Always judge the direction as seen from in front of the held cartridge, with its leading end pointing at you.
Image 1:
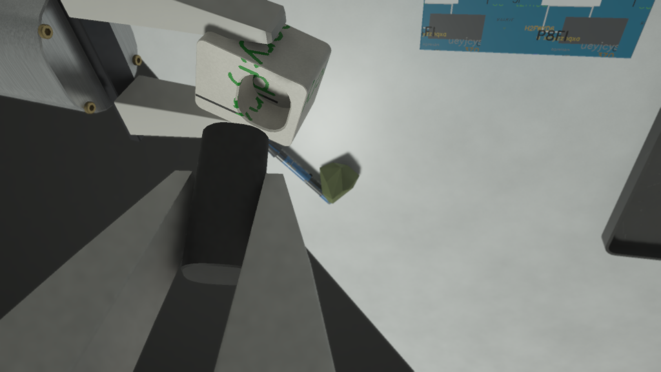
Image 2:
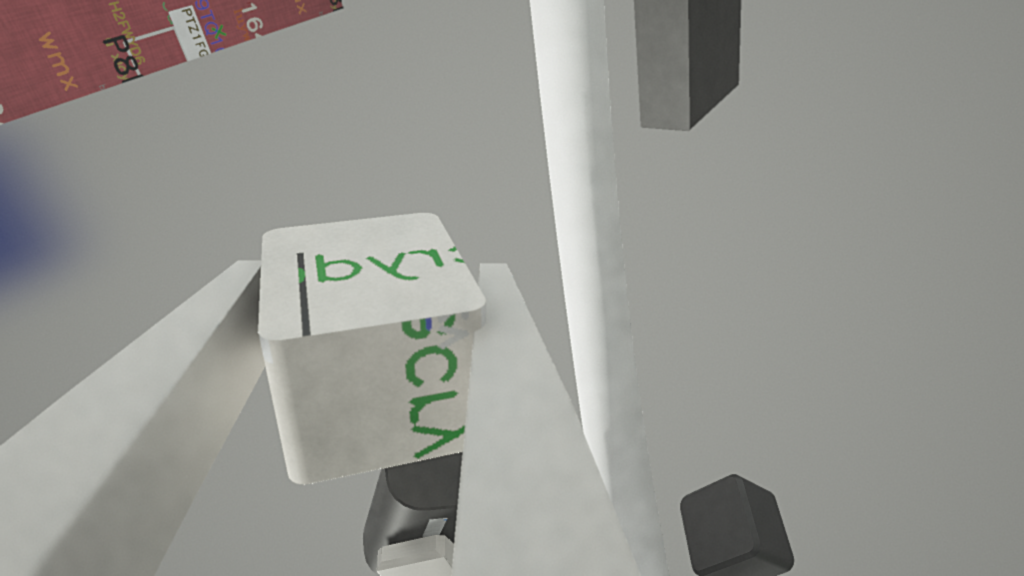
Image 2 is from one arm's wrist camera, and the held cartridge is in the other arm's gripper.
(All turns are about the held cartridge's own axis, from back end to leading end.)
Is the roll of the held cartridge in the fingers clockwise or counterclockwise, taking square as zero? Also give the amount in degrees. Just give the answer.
10° counterclockwise
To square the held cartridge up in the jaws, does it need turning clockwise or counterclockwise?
clockwise
